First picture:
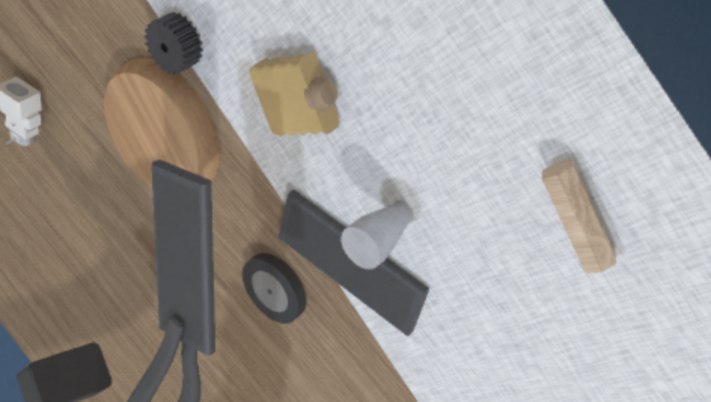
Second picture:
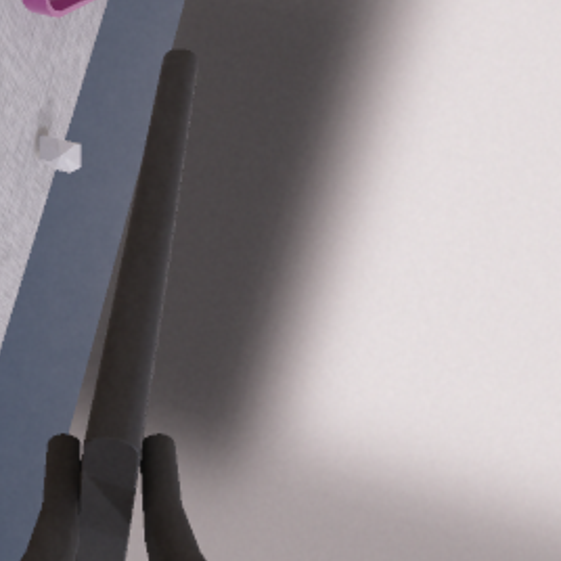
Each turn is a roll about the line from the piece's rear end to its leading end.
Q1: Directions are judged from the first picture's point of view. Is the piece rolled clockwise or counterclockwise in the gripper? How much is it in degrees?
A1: 3 degrees counterclockwise
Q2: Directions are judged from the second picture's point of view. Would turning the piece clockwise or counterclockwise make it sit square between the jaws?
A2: counterclockwise
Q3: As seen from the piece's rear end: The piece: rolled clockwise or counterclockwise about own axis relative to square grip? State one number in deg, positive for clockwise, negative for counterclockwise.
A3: +3
